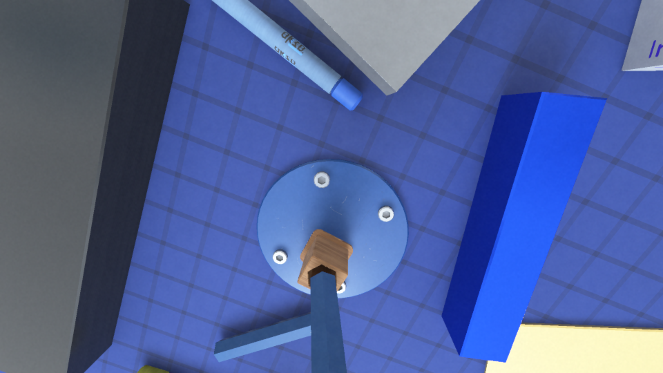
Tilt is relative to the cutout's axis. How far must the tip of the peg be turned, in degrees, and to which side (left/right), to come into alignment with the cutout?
9.7 degrees, right
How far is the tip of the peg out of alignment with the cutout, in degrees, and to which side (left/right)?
9.7 degrees, left
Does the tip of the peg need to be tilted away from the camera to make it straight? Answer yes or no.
yes
